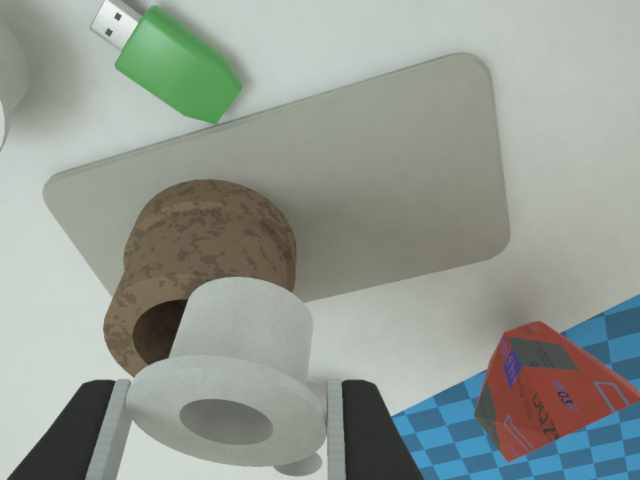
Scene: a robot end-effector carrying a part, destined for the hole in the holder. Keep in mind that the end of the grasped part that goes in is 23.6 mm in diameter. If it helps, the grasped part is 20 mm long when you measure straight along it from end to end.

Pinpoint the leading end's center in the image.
[250, 319]
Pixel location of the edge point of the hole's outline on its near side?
[200, 300]
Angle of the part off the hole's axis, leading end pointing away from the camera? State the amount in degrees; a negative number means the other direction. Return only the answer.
-9
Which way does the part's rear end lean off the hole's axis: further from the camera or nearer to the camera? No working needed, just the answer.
further
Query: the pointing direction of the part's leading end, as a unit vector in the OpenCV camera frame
[0.10, -0.70, 0.71]
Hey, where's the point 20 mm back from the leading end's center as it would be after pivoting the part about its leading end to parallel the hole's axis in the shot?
[238, 411]
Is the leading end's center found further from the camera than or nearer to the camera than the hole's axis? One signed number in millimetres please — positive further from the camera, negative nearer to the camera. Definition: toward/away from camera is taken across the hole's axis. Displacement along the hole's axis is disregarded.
-12.7
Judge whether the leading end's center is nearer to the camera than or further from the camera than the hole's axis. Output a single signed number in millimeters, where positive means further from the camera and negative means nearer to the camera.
-12.7
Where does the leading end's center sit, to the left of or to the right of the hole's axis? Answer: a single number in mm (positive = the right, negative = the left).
9.7
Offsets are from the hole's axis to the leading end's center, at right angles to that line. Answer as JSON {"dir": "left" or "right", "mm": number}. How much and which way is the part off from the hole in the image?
{"dir": "right", "mm": 9.7}
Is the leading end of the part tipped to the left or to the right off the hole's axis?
right
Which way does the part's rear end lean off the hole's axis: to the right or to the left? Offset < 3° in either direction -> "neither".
left
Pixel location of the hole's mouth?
[194, 343]
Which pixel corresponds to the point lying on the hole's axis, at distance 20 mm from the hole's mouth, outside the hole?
[173, 431]
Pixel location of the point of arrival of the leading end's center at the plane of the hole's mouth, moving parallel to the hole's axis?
[251, 306]
